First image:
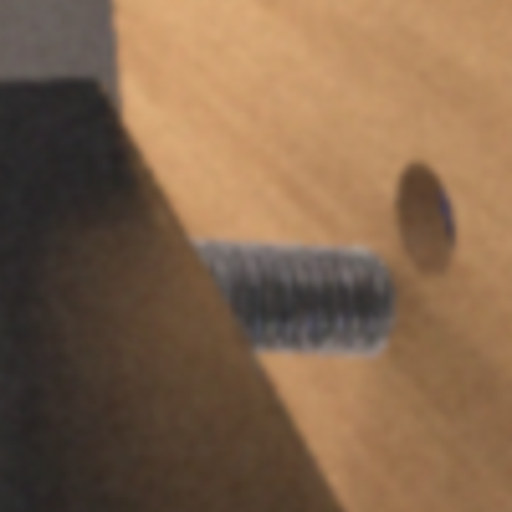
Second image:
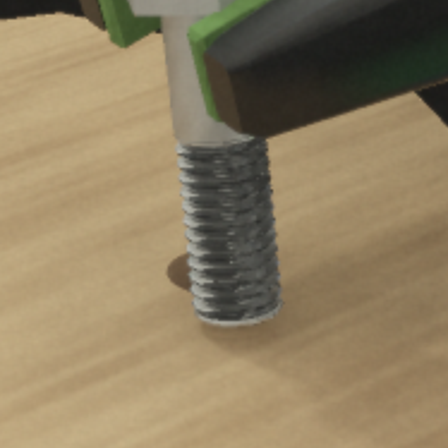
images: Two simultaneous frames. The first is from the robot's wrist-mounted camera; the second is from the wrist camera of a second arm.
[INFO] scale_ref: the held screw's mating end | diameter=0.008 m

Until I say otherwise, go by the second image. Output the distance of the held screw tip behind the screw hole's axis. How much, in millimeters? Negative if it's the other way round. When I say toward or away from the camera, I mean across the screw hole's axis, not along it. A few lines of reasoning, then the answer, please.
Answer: The second image: tip at x=238, y=310, screw hole at x=211, y=271
The first image: tip at x=370, y=302, screw hole at x=424, y=218
Let g be the gap along the axis, d the offset away from the second image's camera, and s the offset to the right in the second image
s ≈ 2.4 mm
In the second image it looks -3.4 mm out along the axis: 0.87 g + 0.5 d = -3.4
In the first image it looks 4.9 mm out along the axis: 0.87 g - 0.45 d - 0.18 s = 4.9
Solving: g = 1.4 mm, d = -9.2 mm
Answer: -9.2

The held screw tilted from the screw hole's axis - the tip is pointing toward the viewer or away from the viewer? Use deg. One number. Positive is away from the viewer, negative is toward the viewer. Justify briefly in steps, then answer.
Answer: If it were straight, the held screw would be seen about 59° from end-on
It's seen about 67° from end-on
Its back end leans 67 - 59 = 8° away from the viewer, so its tip points toward the viewer
Answer: -8
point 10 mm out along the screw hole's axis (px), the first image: x=297, y=232
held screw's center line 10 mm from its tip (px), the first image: x=251, y=296
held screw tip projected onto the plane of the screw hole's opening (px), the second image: x=238, y=324
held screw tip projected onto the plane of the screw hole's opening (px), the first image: x=386, y=300

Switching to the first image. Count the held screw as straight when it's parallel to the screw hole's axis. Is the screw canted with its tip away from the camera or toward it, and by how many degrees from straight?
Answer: Tip away from the camera, 6°
